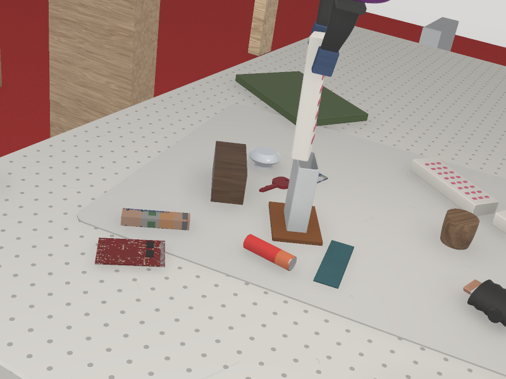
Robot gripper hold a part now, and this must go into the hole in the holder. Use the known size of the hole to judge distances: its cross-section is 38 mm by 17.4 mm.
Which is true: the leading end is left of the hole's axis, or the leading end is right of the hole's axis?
Left
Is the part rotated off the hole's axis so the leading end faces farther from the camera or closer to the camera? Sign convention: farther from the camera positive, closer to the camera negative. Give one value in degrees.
-6
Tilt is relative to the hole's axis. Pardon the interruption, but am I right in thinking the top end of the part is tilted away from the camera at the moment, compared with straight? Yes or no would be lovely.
Yes
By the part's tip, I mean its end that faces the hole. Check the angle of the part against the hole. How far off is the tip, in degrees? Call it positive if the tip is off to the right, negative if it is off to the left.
+2°
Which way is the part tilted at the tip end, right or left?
Right
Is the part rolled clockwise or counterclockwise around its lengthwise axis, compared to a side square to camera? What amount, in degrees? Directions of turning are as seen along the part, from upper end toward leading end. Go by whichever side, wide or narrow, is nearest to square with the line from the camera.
Clockwise, 4 degrees
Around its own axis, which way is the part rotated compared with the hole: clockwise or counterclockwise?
Clockwise
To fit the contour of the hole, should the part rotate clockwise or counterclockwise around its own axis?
Counterclockwise
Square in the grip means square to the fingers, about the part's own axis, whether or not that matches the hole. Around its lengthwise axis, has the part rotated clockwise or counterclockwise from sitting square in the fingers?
Clockwise
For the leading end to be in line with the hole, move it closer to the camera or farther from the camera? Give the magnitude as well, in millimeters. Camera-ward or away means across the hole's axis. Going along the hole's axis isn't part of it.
Can't tell exactly from this view: probably between 2.0 mm closer and 8.0 mm farther. A closer look or another angle would help.
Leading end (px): [301, 154]
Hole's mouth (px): [307, 159]
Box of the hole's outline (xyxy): [296, 150, 318, 169]
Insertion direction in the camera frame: [-0.14, 0.87, 0.47]
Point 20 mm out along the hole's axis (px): [310, 140]
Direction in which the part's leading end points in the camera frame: [-0.12, 0.92, 0.37]
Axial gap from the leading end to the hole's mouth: 5.7 mm
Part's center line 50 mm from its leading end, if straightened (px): [310, 105]
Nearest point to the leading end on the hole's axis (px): [308, 154]
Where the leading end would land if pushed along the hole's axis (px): [300, 160]
